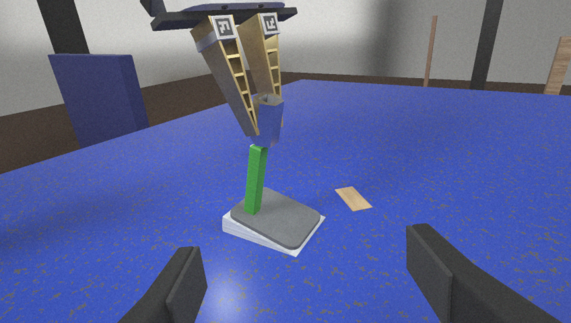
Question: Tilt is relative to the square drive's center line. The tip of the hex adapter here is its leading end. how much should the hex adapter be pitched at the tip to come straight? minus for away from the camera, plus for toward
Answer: +6°
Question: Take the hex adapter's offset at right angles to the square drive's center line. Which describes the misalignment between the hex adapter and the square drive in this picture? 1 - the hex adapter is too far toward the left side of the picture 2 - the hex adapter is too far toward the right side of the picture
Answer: 2
